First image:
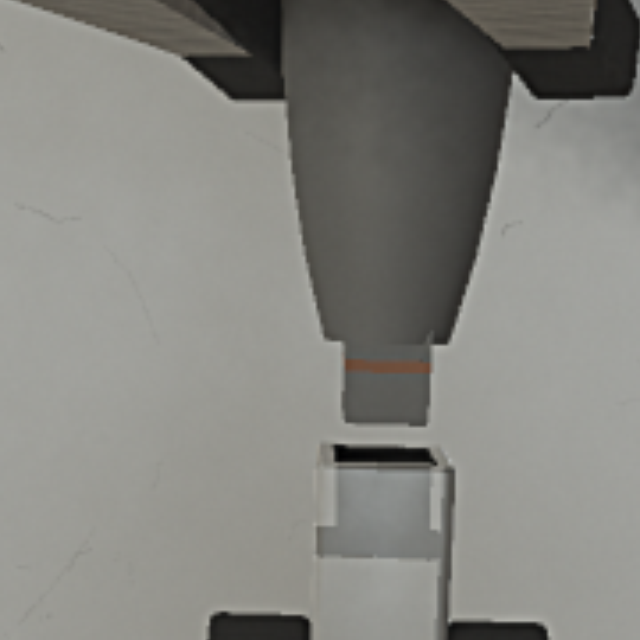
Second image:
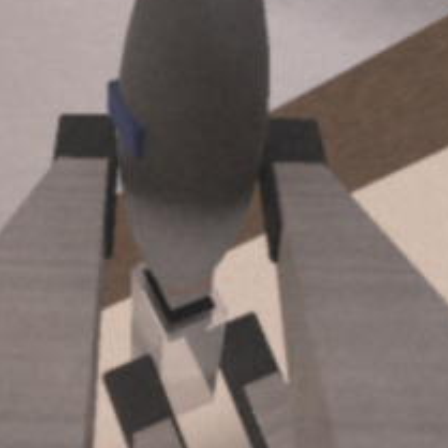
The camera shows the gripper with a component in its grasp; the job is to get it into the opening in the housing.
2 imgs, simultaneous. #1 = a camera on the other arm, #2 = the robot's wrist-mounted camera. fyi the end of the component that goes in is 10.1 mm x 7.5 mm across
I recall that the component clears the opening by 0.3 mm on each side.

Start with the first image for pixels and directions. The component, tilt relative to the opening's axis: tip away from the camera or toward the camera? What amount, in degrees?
0°
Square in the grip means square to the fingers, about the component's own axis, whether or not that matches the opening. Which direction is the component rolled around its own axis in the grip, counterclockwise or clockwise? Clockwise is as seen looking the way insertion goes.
Counterclockwise
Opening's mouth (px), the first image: (383, 454)
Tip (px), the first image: (383, 418)
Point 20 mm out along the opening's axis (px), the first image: (391, 232)
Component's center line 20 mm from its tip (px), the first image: (392, 195)
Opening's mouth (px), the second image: (178, 288)
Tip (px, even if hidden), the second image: (178, 278)
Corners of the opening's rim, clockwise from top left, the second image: (144, 271), (186, 255), (213, 306), (170, 323)
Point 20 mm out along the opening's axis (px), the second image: (183, 226)
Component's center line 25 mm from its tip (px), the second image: (185, 195)
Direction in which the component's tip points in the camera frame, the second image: [-0.01, 0.67, 0.74]
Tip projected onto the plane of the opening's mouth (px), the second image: (177, 288)
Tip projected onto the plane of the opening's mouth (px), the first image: (382, 454)
